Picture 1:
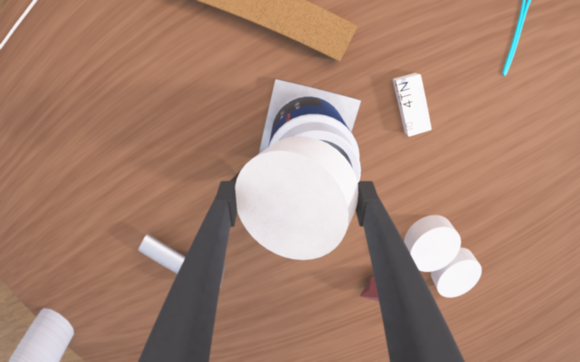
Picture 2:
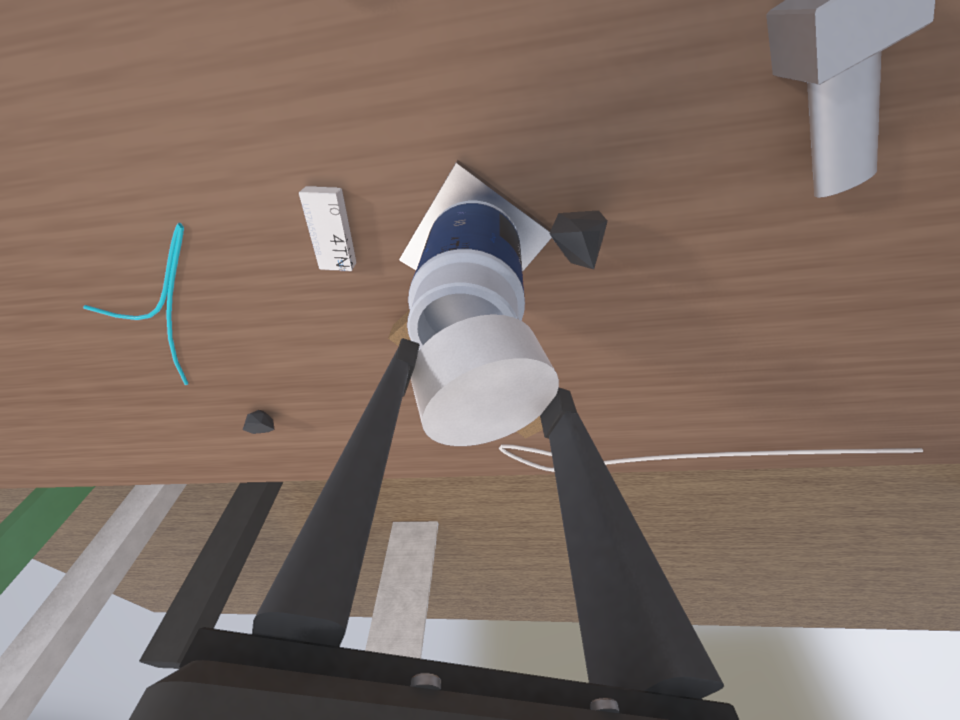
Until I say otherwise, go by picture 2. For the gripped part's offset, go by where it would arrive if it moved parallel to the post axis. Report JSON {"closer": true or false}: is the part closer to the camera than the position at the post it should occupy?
{"closer": false}
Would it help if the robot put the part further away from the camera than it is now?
No
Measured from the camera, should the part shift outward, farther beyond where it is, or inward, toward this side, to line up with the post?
Inward
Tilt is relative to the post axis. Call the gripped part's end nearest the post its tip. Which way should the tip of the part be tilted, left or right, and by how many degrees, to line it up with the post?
Right, 21 degrees
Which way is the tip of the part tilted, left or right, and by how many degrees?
Left, 21 degrees
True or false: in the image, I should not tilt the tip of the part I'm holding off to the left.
True
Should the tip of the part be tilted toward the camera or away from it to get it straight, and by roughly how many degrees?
Away from the camera, 6°
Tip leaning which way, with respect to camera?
Toward the camera.
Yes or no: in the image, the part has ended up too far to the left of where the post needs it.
No
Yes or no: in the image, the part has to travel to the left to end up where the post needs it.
Yes
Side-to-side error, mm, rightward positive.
6.8 mm
